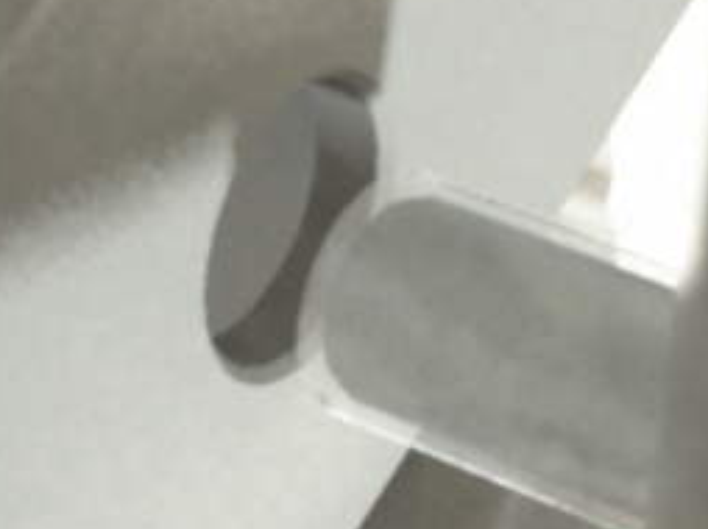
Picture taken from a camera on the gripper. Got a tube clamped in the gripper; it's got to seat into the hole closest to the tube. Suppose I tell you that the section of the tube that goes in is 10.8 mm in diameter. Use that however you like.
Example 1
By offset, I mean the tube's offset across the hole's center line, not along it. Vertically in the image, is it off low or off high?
Low
